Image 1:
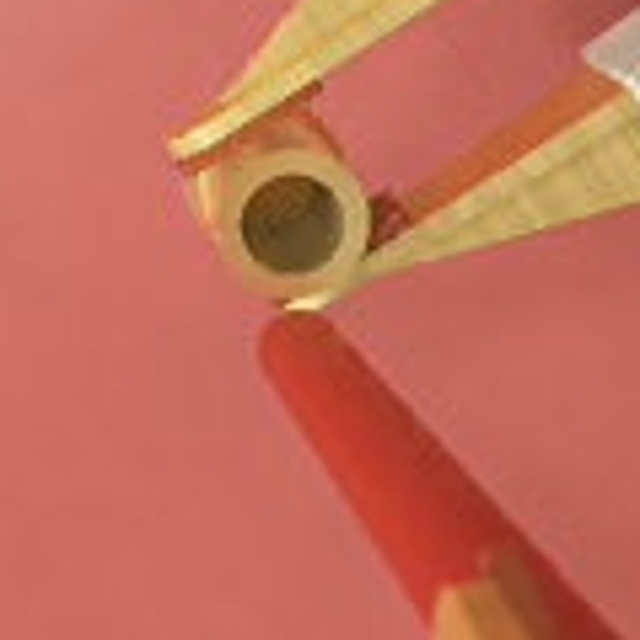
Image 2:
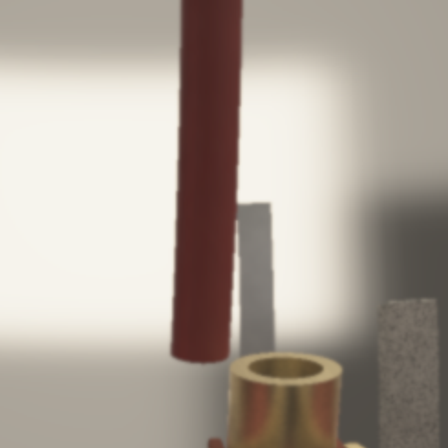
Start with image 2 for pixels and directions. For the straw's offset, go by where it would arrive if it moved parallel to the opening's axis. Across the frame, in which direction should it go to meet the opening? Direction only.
right
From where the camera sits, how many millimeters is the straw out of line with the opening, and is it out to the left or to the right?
12.7 mm, to the left
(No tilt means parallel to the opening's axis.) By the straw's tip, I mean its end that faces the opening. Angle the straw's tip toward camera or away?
toward
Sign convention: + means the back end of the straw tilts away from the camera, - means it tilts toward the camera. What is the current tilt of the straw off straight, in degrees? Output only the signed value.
-3
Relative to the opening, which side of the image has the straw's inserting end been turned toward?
Left
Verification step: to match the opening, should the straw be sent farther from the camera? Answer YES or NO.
NO
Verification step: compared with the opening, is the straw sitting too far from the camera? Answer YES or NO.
YES
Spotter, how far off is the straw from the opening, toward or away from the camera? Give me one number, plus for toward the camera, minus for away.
-4.8 mm
